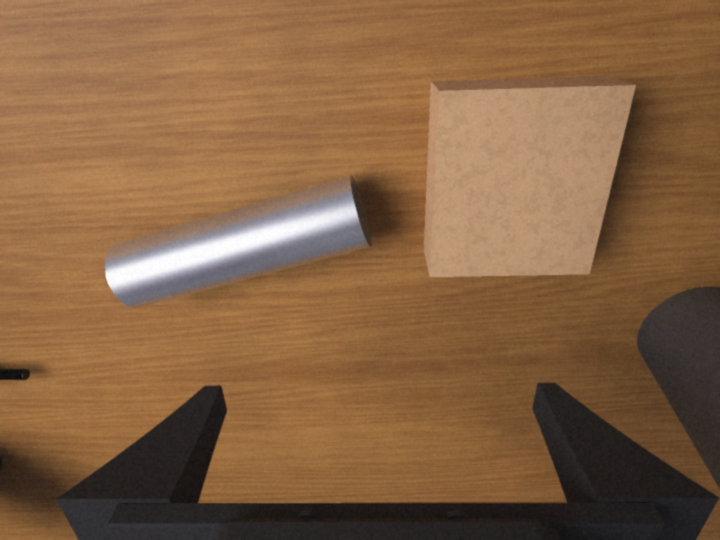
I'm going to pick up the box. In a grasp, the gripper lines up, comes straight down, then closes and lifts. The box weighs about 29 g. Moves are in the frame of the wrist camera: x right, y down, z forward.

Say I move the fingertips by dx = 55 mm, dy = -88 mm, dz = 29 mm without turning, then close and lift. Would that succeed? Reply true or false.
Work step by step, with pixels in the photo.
Open fingertips: [383, 156] and [646, 150]
Their height above the table: 10 mm
Way in: clear.
The fingers overlap it by 15 mm from their tips.
Width at the pads: 65 mm
Once gripped, the pads press on it head-on.
Weight: about 29 g
Center of mass: [512, 181], 10 mm horizontally from the middle of where it's gripped
The pads can hold that.
Answer: true
